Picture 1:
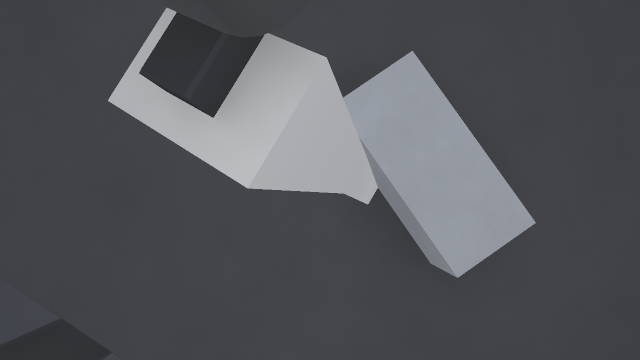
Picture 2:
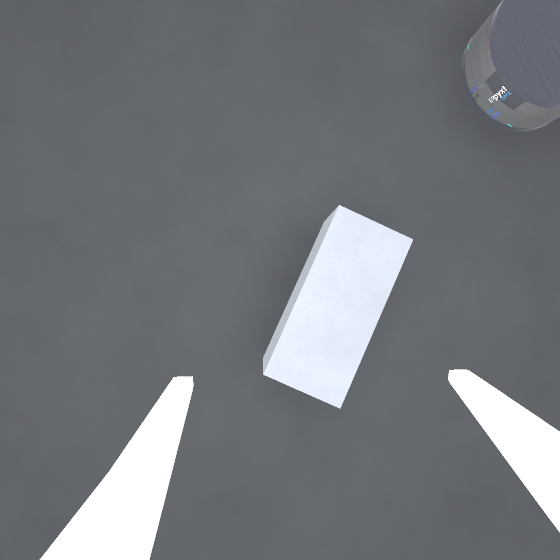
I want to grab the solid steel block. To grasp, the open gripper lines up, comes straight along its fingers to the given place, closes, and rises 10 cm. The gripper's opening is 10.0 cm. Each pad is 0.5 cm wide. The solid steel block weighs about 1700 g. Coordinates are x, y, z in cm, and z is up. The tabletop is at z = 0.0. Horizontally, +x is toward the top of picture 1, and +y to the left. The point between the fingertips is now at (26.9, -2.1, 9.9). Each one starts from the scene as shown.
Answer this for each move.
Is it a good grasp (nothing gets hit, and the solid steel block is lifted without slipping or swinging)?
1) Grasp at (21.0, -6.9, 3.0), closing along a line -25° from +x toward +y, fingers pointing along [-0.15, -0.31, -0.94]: No
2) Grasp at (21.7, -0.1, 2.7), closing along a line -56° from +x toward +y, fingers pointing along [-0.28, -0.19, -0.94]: No
